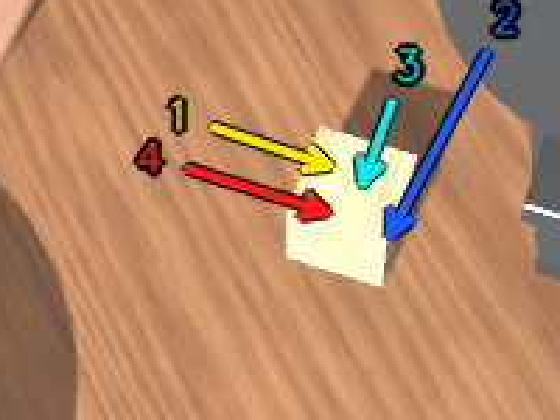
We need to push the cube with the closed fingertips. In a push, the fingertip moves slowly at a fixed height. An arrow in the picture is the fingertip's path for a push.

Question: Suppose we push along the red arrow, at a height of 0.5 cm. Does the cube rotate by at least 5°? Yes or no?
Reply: No

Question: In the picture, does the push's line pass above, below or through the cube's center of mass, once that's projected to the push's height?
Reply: Through it

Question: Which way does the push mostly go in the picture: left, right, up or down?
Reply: right

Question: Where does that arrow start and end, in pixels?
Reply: From (187, 168) to (326, 211)
